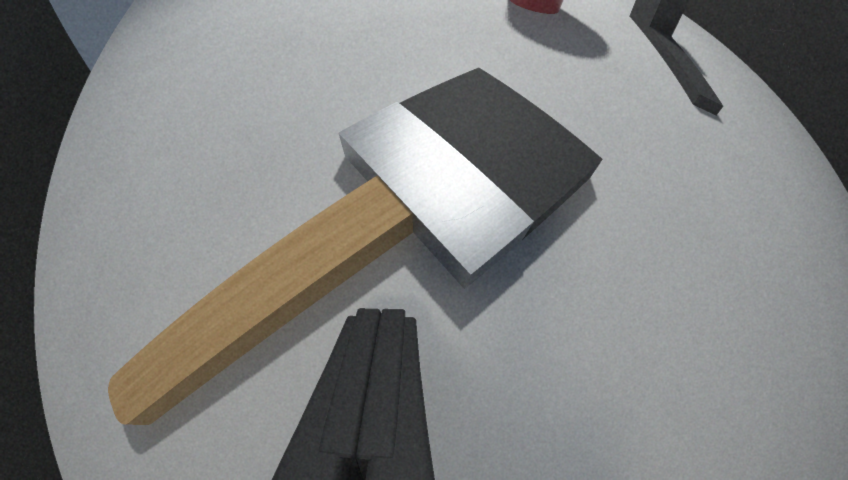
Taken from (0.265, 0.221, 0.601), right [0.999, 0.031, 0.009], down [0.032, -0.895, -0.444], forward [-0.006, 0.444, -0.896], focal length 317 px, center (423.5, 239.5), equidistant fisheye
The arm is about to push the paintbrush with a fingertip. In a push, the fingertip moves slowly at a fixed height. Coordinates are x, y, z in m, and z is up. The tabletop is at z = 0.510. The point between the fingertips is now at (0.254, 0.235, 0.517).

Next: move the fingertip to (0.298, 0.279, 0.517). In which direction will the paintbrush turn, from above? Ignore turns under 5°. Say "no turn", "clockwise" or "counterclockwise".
counterclockwise
